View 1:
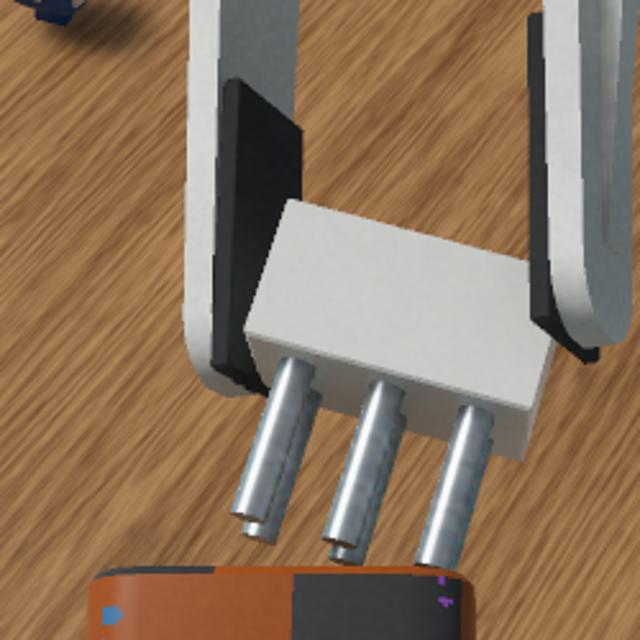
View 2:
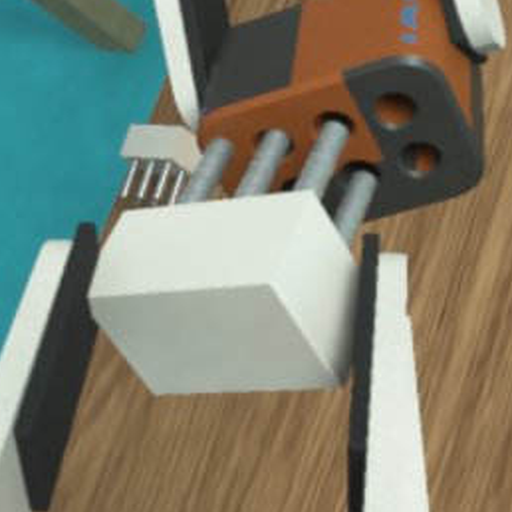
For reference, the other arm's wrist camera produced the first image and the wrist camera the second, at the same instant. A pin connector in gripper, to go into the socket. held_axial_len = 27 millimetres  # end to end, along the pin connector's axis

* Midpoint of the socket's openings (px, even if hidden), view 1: [279, 590]
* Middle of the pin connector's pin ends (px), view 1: [342, 553]
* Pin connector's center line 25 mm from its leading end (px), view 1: [423, 291]
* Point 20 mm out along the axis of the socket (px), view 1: [287, 373]
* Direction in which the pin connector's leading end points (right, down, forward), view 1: [-0.26, 0.92, -0.28]
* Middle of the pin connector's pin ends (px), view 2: [292, 163]
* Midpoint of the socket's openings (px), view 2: [346, 153]
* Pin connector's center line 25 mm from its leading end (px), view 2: [215, 327]
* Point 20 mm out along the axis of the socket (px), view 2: [335, 270]
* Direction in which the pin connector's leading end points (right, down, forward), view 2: [0.27, -0.65, 0.71]
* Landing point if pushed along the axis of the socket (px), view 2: [294, 149]
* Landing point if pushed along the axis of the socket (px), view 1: [341, 584]

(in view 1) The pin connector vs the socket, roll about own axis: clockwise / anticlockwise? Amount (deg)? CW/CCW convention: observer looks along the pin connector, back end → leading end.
Anticlockwise, 2°

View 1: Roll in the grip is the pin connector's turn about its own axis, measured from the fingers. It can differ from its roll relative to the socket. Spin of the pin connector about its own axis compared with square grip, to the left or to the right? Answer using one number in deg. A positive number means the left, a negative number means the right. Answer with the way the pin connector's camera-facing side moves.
-26

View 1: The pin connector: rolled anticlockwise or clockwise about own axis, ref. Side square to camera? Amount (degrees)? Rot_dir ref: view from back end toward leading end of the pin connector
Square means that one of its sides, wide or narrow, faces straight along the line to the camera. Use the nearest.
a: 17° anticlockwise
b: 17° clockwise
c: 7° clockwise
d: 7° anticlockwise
c

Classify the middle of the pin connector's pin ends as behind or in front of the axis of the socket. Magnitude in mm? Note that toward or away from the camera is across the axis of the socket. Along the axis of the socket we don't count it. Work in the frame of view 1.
In front, 3.4 mm

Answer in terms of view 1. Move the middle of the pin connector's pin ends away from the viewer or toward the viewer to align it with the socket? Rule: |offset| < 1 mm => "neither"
Away

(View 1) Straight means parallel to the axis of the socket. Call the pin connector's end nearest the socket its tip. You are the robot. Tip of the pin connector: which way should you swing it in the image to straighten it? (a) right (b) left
a

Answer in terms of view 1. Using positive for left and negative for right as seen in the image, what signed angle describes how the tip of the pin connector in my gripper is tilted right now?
15°

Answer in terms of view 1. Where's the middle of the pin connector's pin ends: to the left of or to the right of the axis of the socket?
Right

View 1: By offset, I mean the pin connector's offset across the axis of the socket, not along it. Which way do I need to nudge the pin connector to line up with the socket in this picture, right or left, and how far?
Left, 5.3 mm
